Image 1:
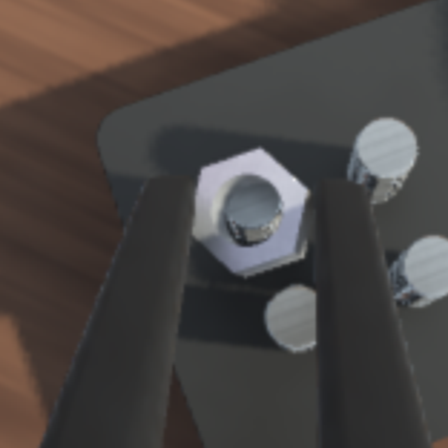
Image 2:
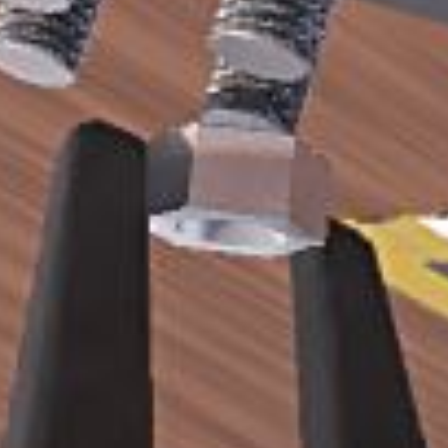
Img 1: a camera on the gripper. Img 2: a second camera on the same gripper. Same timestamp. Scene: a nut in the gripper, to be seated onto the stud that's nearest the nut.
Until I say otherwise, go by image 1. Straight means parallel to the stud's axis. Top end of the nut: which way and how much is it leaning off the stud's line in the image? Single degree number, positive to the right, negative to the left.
-11°
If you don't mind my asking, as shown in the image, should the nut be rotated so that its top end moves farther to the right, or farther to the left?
Its top end should move 11° farther to the right.
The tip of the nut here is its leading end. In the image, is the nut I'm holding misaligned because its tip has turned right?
Yes
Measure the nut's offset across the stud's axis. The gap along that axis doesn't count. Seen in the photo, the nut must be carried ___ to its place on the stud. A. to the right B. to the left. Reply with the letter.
B
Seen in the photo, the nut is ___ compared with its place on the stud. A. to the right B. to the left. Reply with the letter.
A
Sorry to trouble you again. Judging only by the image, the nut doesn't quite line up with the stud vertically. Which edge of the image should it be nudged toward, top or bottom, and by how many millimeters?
Top, 3.0 mm
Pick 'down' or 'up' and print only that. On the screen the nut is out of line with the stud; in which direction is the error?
down
